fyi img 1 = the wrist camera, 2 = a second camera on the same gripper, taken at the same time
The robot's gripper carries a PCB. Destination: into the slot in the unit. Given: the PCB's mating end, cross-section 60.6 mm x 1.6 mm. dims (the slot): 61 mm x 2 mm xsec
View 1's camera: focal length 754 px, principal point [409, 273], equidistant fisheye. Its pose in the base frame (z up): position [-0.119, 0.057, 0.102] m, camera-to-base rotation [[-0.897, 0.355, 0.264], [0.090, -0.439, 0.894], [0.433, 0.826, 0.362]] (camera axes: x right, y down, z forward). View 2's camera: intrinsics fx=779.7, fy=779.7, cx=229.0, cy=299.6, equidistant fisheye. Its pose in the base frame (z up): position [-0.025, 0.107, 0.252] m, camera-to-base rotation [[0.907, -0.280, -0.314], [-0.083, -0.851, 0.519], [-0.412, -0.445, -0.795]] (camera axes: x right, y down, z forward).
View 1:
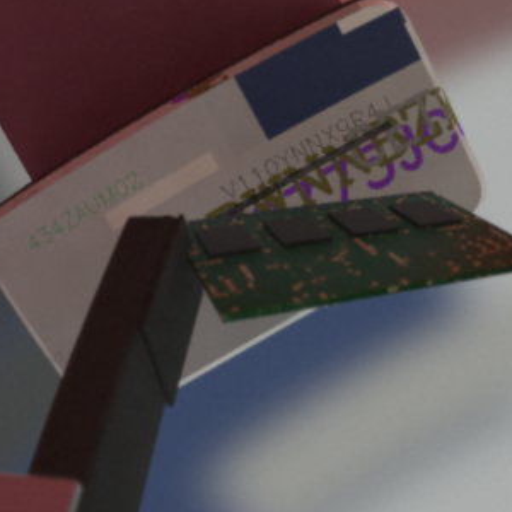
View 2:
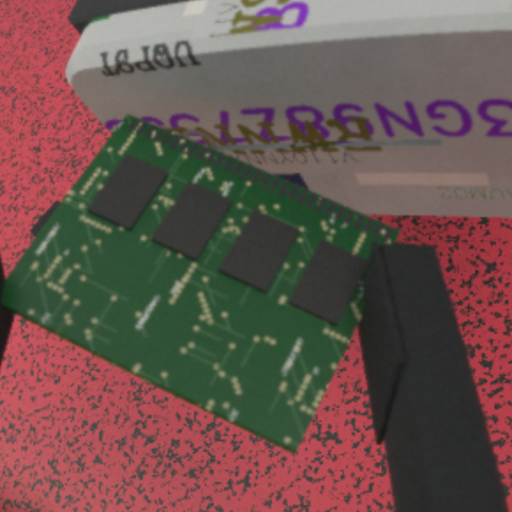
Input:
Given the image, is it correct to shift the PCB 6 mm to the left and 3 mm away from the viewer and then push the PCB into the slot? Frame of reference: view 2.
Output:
Not yet. That move goes the wrong way. Swing the PCB's tail end 12 degrees to the right and 4 degrees away from the viewer, pivoting on its leading end. Turn it 26 degrees anticlockwise, as seen from its tail end. Shift the PCB 6 mm to the right and 3 mm away from the viewer. Then slide it straight in.
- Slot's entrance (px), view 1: [275, 186]
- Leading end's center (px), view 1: [307, 208]
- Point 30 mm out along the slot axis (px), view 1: [288, 212]
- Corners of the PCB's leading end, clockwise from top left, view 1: [175, 222], [426, 190], [426, 197], [176, 229]
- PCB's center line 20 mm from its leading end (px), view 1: [340, 235]
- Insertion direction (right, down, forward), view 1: [-0.25, -0.28, 0.93]
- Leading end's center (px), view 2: [259, 170]
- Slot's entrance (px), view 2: [298, 145]
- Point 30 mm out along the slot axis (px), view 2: [263, 271]
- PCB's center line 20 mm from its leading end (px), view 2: [213, 246]
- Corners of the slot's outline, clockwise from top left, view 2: [176, 147], [437, 139], [439, 145], [180, 152]
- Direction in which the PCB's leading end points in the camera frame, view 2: [0.45, -0.79, 0.42]
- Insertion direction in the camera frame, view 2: [0.26, -0.89, 0.37]
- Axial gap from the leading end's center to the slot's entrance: 10 mm
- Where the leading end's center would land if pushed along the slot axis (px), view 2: [271, 129]
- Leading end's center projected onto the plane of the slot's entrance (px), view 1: [302, 199]

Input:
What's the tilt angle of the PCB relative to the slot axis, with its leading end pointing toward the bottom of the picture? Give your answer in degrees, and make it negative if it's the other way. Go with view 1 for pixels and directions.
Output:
-5

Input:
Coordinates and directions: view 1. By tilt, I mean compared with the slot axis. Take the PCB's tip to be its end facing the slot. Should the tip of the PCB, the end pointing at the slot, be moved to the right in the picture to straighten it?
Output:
Yes

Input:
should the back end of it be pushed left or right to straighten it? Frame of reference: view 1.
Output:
left
